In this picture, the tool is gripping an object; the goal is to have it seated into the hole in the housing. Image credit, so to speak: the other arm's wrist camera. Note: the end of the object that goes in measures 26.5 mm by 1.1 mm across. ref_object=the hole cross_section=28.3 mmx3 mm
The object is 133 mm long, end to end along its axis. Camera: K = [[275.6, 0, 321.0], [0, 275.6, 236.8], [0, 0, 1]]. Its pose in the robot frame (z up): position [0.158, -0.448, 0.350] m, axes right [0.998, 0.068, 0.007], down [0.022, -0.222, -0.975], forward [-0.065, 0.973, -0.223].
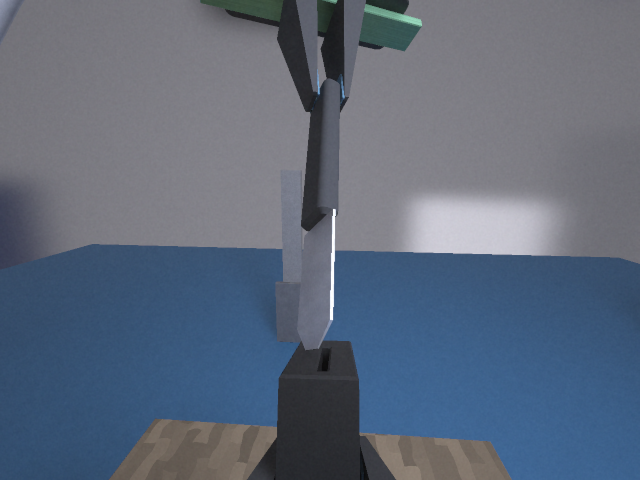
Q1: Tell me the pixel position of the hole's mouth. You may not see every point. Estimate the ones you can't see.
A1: (324,356)
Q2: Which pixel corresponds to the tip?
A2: (311,349)
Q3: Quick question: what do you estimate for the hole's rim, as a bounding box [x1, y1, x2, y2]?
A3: [316, 346, 330, 370]
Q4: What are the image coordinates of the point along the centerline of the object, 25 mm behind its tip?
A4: (315,279)
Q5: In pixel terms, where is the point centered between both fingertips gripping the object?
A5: (326,106)
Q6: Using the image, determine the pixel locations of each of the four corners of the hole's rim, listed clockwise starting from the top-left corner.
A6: (322,346), (330,346), (327,370), (316,370)
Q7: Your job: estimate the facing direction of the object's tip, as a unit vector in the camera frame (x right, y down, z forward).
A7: [-0.04, 0.89, -0.46]
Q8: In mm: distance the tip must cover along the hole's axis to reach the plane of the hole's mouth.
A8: 1 mm
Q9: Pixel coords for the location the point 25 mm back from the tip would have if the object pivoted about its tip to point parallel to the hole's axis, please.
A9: (312,275)
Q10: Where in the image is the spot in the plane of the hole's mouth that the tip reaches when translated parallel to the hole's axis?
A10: (311,353)
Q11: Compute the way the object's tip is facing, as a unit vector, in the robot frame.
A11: [0.01, -0.64, -0.77]
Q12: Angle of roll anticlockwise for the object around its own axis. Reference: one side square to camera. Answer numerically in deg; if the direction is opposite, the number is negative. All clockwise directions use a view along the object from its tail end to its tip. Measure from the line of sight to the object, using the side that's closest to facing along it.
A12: 25.4
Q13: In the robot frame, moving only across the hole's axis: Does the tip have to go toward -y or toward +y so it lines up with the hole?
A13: -y
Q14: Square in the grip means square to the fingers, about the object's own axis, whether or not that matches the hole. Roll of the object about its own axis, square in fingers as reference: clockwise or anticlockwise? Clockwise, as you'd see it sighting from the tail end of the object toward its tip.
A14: Anticlockwise
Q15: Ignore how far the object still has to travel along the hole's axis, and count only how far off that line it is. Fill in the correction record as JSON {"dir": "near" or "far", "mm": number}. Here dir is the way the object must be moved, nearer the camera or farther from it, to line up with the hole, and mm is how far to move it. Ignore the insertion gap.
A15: {"dir": "near", "mm": 3}
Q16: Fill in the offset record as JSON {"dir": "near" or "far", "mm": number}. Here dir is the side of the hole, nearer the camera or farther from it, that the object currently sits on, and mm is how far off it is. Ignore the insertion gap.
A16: {"dir": "far", "mm": 3}
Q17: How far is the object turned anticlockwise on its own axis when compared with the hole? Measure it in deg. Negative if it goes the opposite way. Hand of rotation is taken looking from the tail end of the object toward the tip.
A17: 30.4
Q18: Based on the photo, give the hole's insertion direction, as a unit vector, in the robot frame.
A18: [0.02, -0.37, -0.93]
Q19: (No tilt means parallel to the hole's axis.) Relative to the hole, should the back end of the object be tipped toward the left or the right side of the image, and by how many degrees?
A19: Toward the left side, 2.0 degrees
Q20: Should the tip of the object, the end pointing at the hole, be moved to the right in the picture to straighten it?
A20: Yes
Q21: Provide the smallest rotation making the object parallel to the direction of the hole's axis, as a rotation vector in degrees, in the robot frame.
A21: [18, -1, 1]
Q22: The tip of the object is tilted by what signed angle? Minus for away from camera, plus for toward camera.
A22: +18.2°
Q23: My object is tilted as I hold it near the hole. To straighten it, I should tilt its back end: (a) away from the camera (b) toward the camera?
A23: b
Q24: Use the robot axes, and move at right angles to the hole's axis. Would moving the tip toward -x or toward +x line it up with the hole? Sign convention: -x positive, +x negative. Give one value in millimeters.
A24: -4
